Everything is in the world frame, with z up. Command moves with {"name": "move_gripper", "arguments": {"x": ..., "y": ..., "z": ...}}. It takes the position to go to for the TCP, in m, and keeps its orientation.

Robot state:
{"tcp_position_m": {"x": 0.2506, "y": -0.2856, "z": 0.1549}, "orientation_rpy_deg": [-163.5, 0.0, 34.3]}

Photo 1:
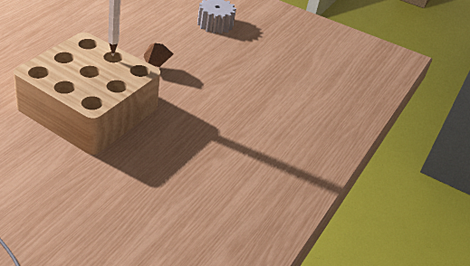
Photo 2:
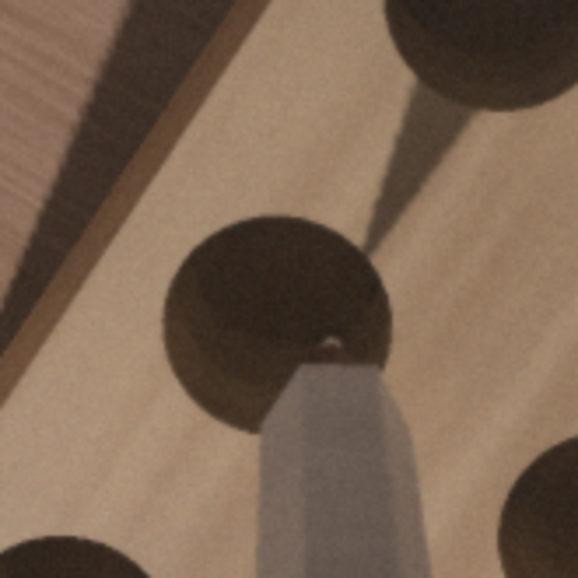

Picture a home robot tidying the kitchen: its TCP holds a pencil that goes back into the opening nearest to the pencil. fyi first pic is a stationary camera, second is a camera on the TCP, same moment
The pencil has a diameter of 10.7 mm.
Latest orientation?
[-163.5, 0.0, 34.3]
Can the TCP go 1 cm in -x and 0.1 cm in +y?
{"name": "move_gripper", "arguments": {"x": 0.2406, "y": -0.2846, "z": 0.1549}}
